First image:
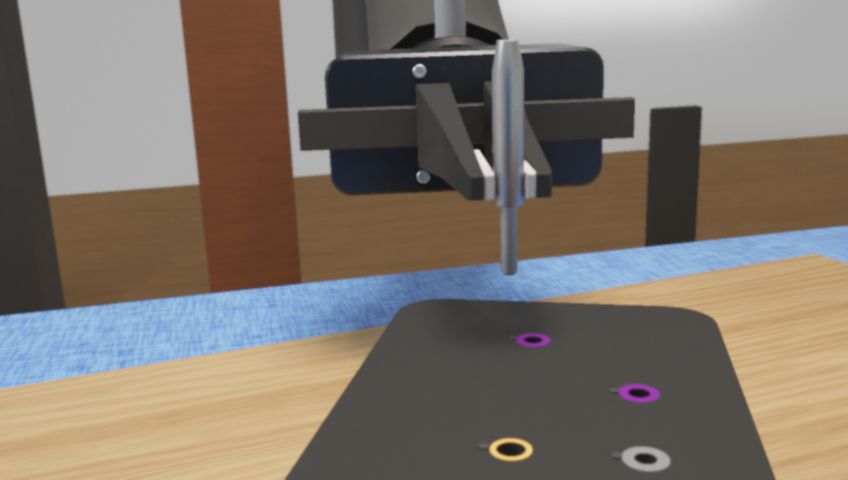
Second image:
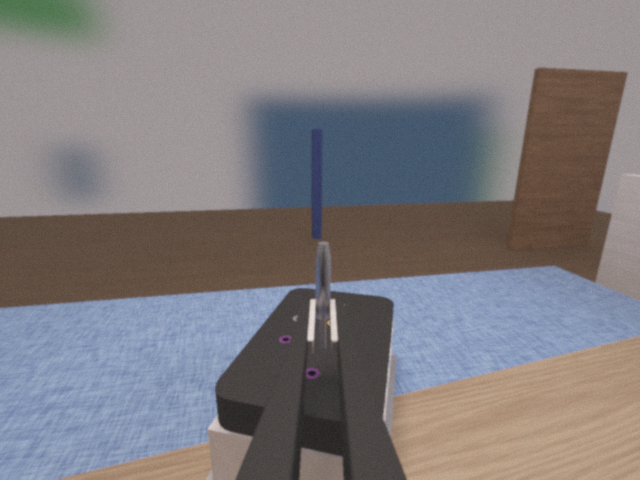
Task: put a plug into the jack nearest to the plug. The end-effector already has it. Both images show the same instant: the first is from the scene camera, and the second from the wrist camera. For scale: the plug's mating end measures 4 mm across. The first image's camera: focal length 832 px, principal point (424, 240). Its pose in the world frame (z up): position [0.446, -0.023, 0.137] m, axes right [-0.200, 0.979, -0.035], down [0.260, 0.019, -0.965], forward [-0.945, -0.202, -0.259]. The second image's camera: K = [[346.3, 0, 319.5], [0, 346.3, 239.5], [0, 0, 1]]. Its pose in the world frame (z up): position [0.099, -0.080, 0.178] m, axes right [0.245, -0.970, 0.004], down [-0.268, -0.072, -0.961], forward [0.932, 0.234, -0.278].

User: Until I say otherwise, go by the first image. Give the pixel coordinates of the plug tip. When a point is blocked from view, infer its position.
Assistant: (509, 273)
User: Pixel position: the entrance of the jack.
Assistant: (533, 340)
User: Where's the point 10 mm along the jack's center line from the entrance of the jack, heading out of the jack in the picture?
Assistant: (533, 302)
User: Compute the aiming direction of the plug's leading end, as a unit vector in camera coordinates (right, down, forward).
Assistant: [0.04, 0.96, 0.29]
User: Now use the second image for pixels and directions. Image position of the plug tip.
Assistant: (322, 348)
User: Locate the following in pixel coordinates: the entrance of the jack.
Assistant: (311, 373)
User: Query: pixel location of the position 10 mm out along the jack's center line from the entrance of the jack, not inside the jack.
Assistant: (311, 357)
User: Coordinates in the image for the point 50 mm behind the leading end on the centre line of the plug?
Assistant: (323, 255)
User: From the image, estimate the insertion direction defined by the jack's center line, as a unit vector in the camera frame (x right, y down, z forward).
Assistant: [0.00, 0.96, 0.28]
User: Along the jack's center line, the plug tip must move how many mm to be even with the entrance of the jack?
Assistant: 16.9 mm
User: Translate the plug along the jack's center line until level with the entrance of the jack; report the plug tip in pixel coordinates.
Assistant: (322, 376)
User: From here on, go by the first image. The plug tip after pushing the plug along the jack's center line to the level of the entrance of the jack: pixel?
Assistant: (509, 337)
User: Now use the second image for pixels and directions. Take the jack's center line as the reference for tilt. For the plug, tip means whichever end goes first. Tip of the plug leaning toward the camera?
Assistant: Yes
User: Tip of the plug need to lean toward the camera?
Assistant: No
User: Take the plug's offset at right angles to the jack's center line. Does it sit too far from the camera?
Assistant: No.
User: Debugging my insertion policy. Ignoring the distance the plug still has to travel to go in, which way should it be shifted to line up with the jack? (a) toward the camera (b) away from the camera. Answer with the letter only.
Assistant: b
